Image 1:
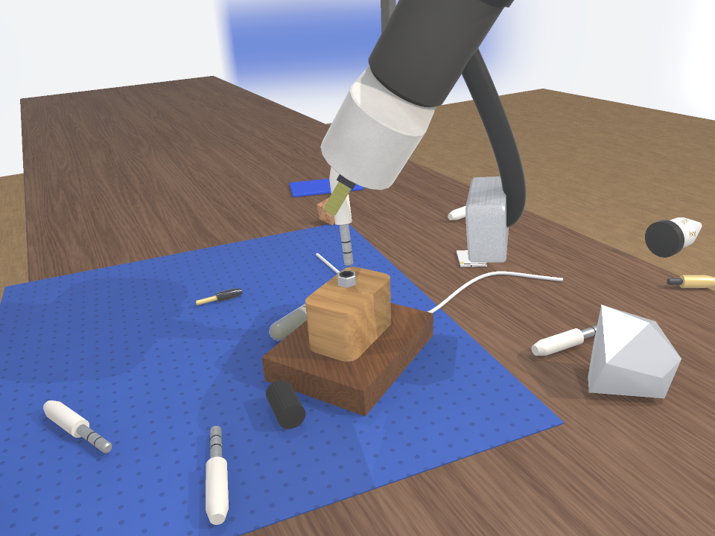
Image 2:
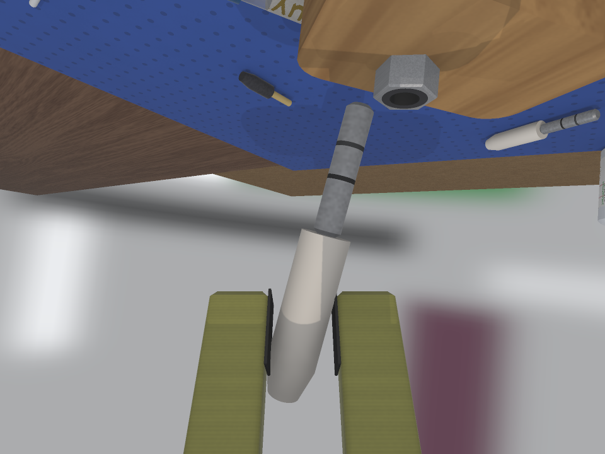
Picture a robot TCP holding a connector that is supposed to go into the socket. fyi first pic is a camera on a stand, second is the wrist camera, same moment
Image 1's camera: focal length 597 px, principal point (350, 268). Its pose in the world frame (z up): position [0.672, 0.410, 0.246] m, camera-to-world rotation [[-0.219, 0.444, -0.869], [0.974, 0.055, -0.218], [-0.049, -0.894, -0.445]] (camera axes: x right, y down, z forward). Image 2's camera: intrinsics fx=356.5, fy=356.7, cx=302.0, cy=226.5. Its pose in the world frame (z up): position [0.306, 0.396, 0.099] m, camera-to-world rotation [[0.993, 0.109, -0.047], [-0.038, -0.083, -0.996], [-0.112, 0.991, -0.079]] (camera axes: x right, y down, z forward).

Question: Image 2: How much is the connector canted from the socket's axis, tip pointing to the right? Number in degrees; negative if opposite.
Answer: 10
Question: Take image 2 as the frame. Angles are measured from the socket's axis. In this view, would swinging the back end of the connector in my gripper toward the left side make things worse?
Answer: Yes
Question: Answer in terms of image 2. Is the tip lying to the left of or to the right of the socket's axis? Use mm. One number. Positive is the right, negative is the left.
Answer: -9.3
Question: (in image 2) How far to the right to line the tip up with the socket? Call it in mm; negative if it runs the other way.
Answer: 9.3
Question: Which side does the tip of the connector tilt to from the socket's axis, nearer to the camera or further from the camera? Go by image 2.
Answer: Nearer
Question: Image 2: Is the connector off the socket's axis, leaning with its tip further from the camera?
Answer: No
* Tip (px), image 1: (349, 264)
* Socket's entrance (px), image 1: (346, 274)
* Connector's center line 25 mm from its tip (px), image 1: (344, 229)
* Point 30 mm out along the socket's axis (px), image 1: (344, 233)
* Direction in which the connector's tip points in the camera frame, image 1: [0.12, 0.95, 0.28]
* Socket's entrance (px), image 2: (404, 99)
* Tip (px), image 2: (361, 105)
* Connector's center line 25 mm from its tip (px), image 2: (331, 213)
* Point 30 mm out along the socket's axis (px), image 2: (391, 232)
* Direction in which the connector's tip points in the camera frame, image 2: [0.26, -0.97, -0.04]
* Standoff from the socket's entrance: 2.4 mm
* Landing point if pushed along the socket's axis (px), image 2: (362, 95)
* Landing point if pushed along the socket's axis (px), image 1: (349, 268)
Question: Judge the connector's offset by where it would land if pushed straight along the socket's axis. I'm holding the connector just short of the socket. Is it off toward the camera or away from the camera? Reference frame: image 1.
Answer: It's off away from the camera.
